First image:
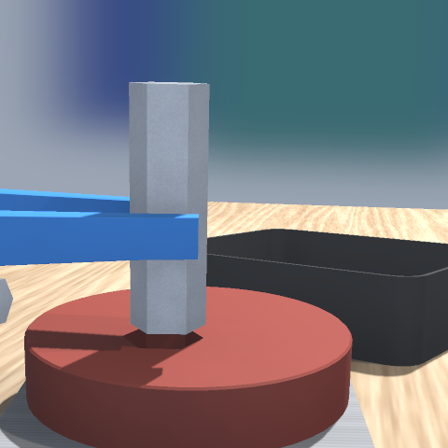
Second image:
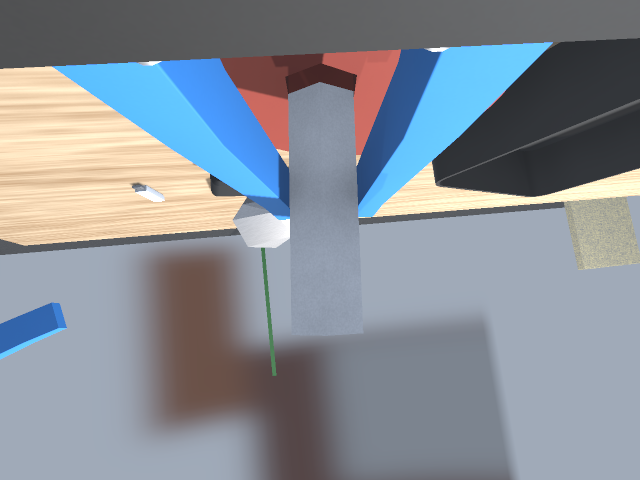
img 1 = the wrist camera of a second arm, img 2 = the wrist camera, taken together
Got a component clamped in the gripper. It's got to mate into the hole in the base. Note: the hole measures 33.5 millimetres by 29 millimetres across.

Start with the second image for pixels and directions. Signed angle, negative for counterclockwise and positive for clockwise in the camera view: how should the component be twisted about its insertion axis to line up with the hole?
2°
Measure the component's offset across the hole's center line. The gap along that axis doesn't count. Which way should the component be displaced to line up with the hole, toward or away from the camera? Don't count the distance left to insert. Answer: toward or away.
toward
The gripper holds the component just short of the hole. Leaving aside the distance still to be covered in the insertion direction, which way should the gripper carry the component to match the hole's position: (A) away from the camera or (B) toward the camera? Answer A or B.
B
